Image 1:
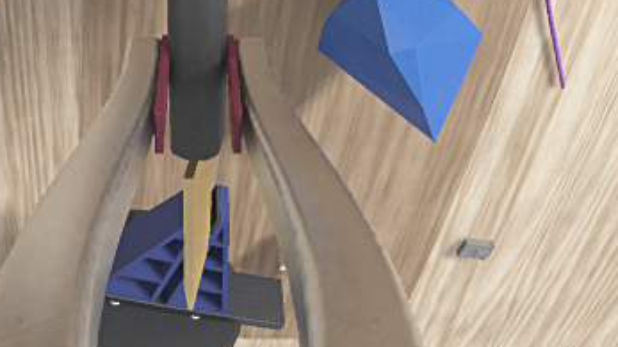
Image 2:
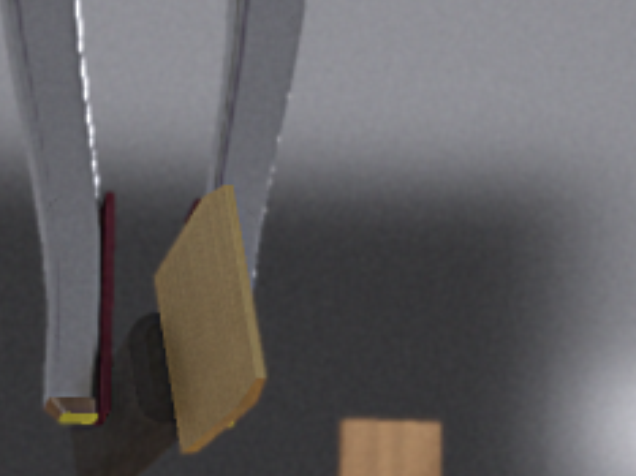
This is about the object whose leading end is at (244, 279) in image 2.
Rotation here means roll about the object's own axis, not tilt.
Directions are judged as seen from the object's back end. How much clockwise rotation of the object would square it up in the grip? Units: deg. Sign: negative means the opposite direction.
-10
